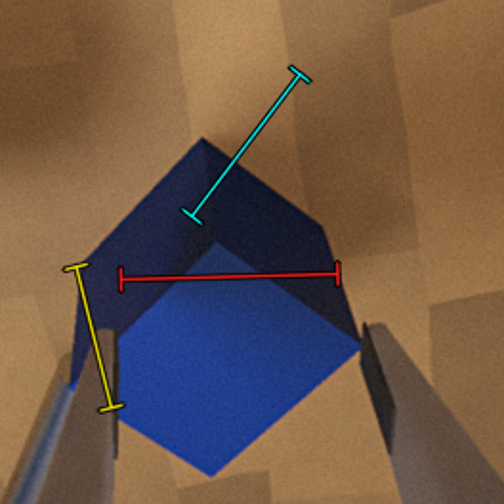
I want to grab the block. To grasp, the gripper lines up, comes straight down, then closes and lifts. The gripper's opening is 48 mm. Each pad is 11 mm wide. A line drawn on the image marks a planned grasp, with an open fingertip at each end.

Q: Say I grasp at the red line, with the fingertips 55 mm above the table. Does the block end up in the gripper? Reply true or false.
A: false
